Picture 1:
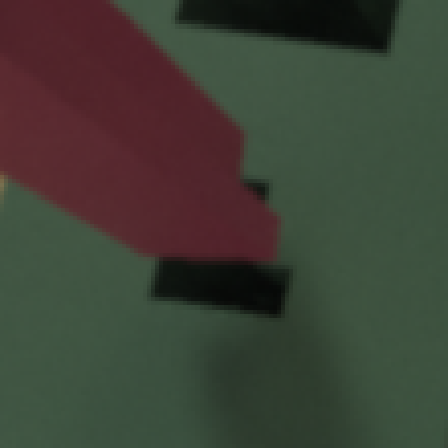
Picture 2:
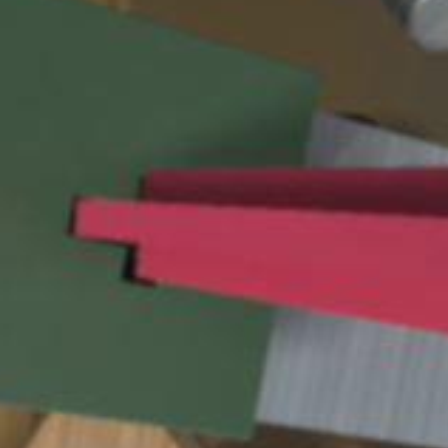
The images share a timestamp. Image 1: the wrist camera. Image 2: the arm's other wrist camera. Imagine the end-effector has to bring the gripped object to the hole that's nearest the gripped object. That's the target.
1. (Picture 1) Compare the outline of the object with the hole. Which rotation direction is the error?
Counterclockwise
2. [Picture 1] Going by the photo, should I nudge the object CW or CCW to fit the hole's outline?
Nudge it 7° CW.
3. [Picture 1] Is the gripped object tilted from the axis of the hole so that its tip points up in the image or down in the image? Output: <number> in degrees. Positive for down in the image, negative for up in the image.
-1
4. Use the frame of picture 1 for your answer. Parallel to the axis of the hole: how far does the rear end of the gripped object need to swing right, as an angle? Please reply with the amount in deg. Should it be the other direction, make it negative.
0
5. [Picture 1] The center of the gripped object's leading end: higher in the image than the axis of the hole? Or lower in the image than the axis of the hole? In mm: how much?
3.1 mm higher
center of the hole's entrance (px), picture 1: [230, 243]
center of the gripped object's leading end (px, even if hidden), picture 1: [219, 196]
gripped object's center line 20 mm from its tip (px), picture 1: [147, 138]
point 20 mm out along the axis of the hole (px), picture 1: [161, 193]
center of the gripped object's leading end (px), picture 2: [122, 221]
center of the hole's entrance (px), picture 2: [120, 224]
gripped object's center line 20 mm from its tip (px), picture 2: [219, 229]
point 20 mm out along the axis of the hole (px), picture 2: [209, 234]
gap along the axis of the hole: 6.5 mm
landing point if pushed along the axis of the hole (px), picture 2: [97, 218]
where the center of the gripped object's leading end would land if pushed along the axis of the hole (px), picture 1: [239, 212]
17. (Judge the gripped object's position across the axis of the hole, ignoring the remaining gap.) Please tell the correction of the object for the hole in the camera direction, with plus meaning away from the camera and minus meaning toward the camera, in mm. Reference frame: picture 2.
+3.1 mm
